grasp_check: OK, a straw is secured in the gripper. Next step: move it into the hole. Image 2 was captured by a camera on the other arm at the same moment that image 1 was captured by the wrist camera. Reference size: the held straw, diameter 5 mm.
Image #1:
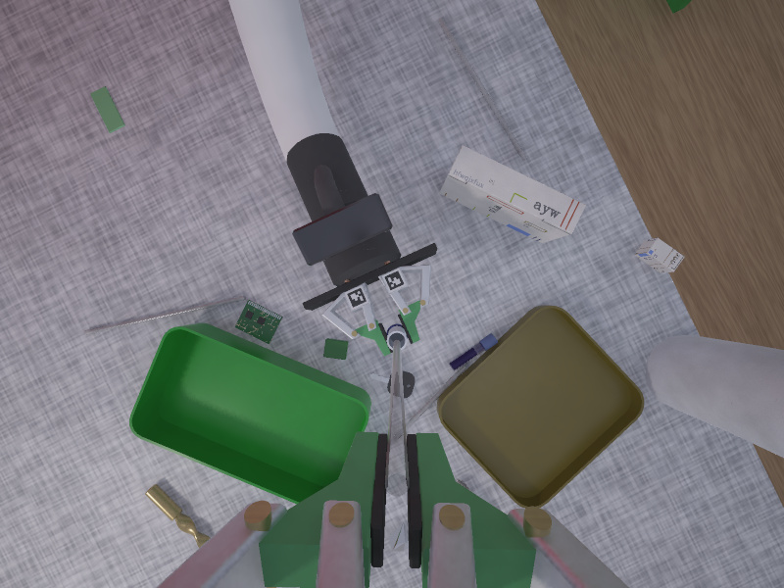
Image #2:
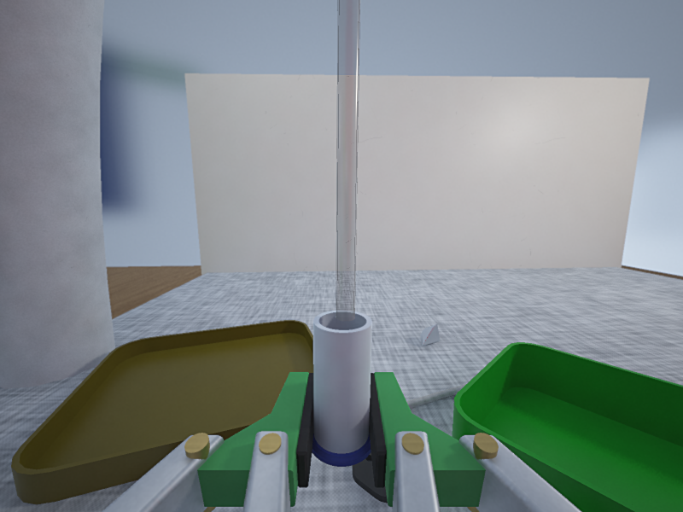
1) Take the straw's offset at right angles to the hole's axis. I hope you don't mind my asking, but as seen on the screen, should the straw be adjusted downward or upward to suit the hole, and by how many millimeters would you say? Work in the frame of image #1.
Upward, 1.5 mm

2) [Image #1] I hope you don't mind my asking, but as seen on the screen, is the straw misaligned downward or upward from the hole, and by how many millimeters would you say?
Downward, 1.5 mm
